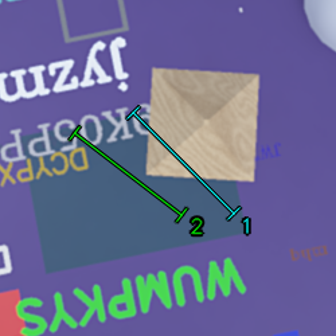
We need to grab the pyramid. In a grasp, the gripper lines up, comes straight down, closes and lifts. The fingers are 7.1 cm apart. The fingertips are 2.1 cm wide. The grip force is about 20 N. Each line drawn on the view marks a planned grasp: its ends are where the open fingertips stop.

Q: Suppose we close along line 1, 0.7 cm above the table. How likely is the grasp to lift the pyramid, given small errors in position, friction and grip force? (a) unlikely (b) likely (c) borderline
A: a
